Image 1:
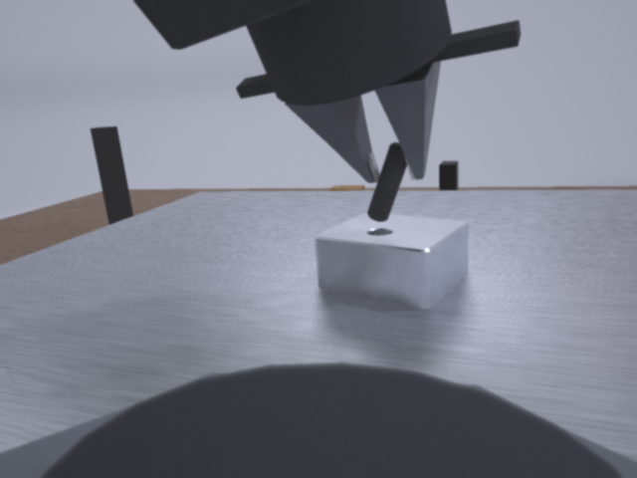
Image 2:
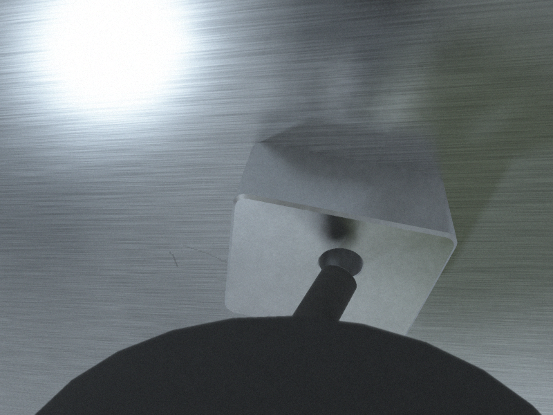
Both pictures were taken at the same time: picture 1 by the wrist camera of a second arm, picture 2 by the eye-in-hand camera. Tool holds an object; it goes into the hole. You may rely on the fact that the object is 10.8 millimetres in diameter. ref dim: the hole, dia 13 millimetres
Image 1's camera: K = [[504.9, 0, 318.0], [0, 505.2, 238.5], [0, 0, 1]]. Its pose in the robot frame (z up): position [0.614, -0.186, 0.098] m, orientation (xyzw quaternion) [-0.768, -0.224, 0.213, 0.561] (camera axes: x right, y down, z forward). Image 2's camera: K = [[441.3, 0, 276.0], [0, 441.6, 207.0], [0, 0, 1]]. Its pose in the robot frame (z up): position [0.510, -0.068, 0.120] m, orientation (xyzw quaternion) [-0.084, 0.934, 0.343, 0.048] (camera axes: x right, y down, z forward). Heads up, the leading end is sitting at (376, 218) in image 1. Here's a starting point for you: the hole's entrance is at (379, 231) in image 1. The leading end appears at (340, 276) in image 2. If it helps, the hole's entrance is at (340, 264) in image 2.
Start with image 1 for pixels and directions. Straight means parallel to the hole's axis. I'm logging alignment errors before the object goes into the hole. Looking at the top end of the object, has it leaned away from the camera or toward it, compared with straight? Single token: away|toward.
toward
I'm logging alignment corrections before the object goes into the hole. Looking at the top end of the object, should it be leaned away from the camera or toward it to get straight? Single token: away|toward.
away
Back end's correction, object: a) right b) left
b
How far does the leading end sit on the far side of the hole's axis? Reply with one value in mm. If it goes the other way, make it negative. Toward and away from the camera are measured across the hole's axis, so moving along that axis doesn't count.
-3.3
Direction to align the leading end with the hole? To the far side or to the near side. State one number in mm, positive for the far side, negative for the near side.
3.3
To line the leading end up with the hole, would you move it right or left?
right
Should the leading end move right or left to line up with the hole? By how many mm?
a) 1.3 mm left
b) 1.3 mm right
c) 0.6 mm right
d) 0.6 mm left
b
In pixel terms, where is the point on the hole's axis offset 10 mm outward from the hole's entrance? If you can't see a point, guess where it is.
(378, 212)
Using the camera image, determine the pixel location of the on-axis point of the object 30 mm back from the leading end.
(396, 161)
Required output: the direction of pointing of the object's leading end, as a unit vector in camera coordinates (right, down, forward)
[-0.26, 0.88, 0.41]
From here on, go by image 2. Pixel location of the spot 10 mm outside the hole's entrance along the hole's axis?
(339, 290)
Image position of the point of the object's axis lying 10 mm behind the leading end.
(325, 302)
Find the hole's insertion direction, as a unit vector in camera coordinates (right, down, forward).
[0.15, -0.63, 0.76]
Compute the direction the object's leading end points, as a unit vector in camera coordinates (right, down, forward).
[0.50, -0.58, 0.65]
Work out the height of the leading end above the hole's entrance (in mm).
7.8 mm
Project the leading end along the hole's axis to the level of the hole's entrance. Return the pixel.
(341, 256)
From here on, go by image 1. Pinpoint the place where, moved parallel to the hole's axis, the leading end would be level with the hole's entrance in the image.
(377, 233)
